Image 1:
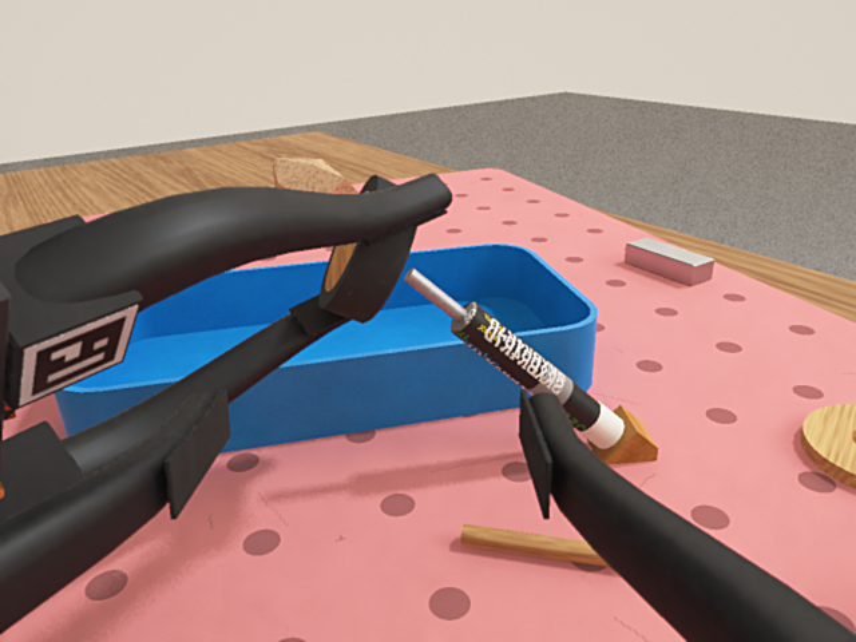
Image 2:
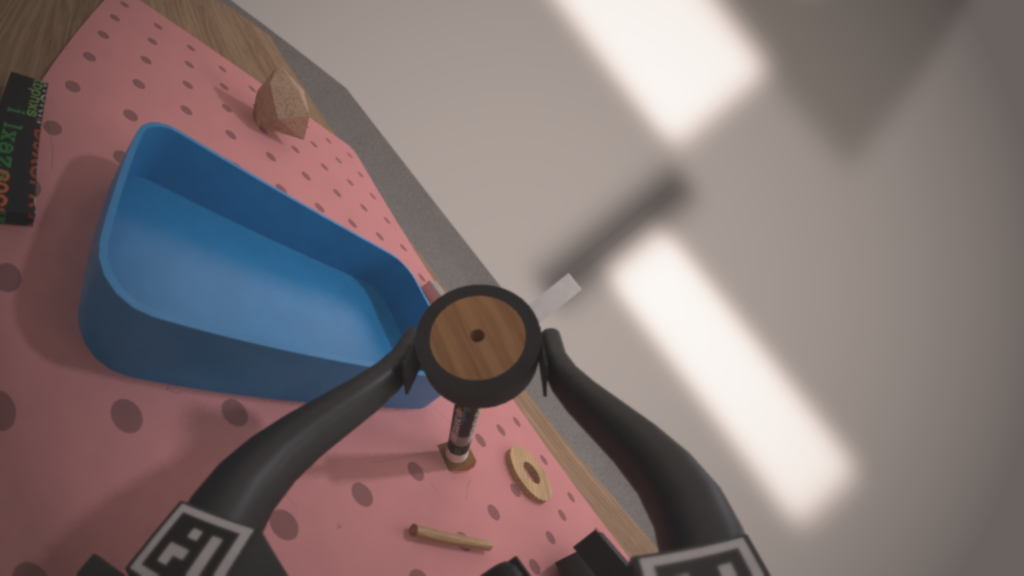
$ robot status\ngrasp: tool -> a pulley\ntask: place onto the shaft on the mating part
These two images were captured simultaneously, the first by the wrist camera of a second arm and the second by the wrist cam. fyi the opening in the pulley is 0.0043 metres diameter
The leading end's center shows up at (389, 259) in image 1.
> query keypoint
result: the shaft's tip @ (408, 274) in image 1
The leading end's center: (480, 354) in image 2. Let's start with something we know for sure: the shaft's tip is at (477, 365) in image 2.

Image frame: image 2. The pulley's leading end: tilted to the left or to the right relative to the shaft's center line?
right
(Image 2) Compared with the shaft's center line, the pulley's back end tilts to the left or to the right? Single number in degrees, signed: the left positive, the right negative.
10
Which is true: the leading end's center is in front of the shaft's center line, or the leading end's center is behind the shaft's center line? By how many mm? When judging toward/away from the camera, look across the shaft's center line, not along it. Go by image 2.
0 mm
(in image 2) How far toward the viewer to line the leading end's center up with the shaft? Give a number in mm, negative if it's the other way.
0
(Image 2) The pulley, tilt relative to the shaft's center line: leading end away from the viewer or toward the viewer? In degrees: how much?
away, 11°
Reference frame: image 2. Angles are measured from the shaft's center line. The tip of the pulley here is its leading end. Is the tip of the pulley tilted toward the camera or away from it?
away
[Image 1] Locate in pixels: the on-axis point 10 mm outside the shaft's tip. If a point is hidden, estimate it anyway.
(379, 251)
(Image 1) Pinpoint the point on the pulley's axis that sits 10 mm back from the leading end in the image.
(354, 244)
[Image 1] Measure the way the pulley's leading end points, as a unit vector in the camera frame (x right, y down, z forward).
[0.88, 0.35, 0.31]
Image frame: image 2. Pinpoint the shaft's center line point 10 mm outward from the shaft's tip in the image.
(481, 348)
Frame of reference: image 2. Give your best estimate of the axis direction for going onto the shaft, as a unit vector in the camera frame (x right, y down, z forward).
[-0.20, 0.70, 0.68]
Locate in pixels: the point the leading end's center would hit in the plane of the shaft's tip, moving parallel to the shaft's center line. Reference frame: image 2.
(477, 365)
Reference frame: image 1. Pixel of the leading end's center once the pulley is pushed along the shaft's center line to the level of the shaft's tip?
(408, 274)
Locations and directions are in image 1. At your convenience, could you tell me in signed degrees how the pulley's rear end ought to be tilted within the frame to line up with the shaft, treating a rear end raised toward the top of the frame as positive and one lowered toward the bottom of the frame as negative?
+15°
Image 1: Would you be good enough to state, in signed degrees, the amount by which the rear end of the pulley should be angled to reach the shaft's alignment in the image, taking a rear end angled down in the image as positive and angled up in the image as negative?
-15°
